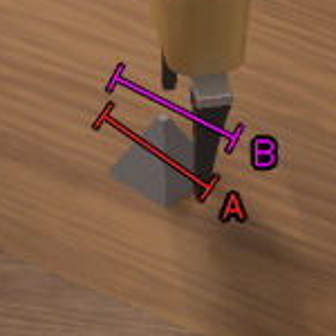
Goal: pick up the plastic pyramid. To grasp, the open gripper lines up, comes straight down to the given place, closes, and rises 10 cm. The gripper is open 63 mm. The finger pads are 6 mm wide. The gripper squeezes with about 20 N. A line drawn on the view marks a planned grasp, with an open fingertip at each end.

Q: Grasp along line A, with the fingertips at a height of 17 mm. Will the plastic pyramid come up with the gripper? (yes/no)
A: yes
